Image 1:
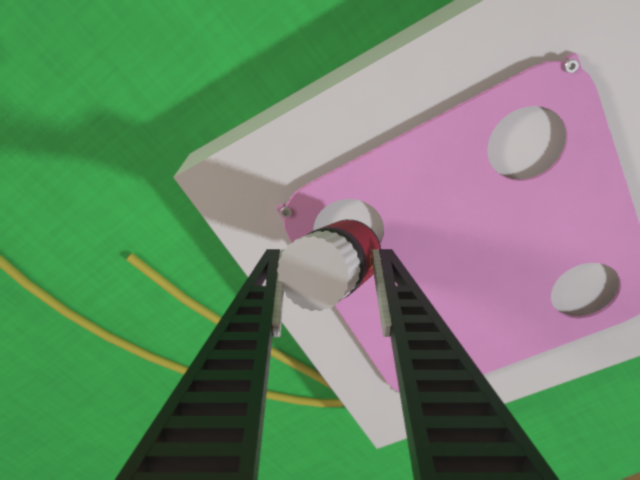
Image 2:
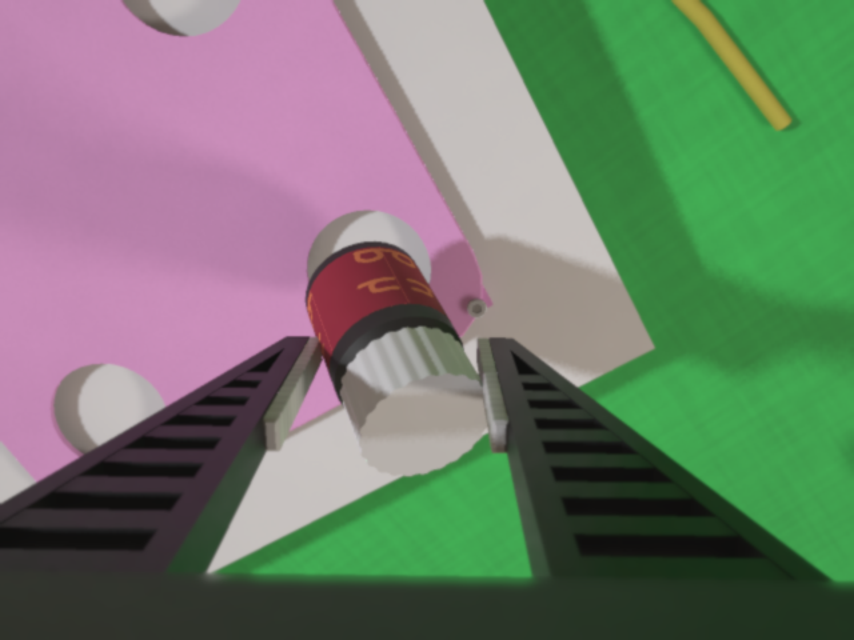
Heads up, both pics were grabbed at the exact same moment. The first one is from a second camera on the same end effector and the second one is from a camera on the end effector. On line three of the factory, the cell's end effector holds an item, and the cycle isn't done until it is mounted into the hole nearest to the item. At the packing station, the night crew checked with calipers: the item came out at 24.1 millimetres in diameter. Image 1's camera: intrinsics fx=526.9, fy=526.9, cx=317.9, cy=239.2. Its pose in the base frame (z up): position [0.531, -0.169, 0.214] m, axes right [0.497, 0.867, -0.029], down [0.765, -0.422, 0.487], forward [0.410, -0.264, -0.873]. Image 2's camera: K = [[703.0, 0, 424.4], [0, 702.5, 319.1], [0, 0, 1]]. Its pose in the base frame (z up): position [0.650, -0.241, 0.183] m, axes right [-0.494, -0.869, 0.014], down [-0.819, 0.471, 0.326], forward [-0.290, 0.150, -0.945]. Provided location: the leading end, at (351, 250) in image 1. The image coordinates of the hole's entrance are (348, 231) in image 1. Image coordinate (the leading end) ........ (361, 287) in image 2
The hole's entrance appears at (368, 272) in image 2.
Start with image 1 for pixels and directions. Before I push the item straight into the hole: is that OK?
No. Tilt the item's rear end 17 deg to the right and 21 deg away from the viewer, pivoting on its leading end. Then guide it straight in.

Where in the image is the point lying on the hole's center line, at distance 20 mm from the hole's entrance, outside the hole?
(349, 257)

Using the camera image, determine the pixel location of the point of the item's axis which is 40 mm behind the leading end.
(313, 273)

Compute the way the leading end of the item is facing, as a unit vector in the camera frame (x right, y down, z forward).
[0.34, -0.15, 0.93]

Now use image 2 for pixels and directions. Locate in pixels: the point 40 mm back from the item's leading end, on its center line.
(425, 424)

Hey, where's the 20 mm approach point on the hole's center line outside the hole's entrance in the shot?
(362, 298)

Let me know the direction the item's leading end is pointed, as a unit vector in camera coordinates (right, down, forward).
[-0.33, -0.59, 0.74]

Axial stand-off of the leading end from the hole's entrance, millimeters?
14 mm

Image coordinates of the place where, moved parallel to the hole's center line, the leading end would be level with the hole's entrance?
(366, 269)

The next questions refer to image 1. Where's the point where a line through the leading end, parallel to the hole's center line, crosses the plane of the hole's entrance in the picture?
(350, 232)
